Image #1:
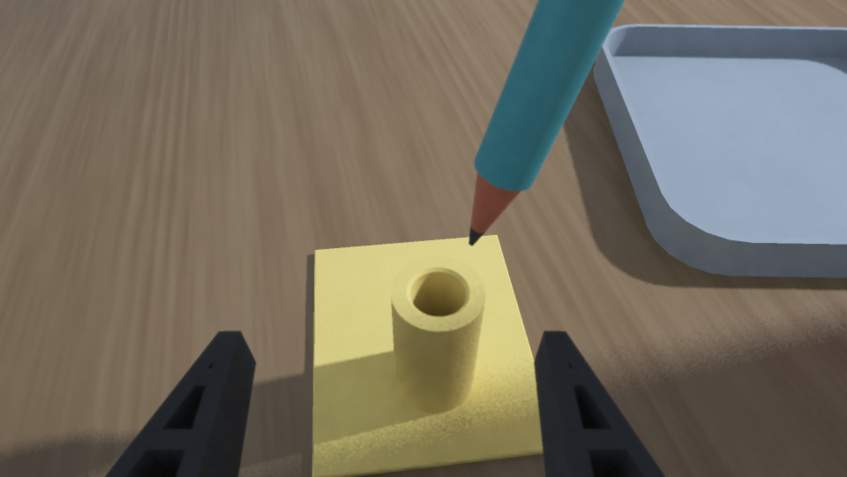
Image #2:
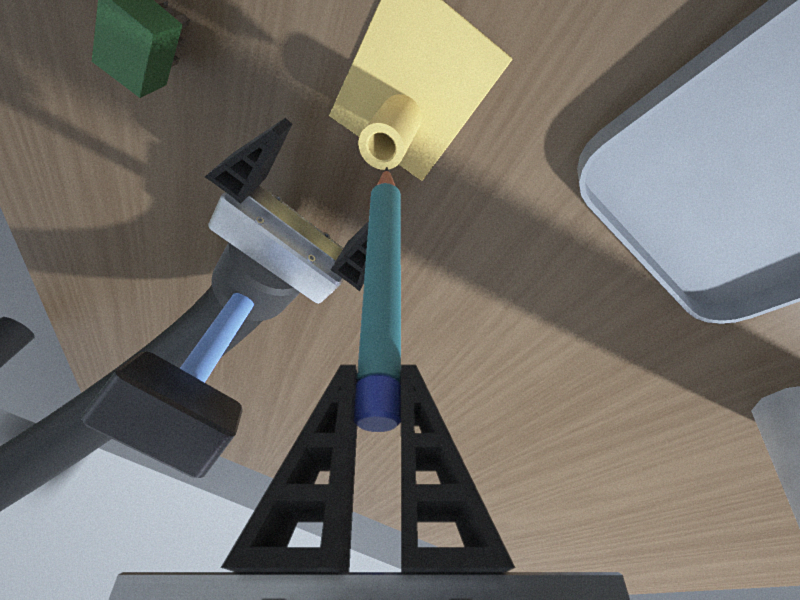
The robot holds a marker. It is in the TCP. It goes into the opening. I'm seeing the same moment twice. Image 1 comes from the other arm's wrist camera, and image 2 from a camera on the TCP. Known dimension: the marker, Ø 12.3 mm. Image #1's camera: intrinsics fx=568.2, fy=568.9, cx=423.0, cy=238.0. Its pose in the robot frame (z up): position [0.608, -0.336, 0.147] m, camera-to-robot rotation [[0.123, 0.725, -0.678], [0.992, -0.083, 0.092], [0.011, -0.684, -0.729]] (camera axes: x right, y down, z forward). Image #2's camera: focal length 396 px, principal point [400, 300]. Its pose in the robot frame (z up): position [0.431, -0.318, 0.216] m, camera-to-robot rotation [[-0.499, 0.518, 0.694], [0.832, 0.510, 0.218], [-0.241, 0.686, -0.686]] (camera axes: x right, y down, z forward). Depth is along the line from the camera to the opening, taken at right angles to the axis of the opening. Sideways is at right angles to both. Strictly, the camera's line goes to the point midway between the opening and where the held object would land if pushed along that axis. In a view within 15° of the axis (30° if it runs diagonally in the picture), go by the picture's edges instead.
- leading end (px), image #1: [471, 243]
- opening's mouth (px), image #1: [438, 291]
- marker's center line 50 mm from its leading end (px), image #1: [569, 24]
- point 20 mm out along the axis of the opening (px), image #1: [441, 232]
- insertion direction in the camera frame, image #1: [-0.01, 0.68, 0.73]
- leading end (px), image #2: [386, 168]
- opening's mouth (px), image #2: [381, 147]
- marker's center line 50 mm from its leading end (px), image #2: [383, 245]
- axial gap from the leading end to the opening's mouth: 14.4 mm
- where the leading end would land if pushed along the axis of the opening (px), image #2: [394, 154]
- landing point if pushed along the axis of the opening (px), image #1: [466, 285]
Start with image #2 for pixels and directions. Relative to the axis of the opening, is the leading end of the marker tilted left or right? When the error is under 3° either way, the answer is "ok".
left
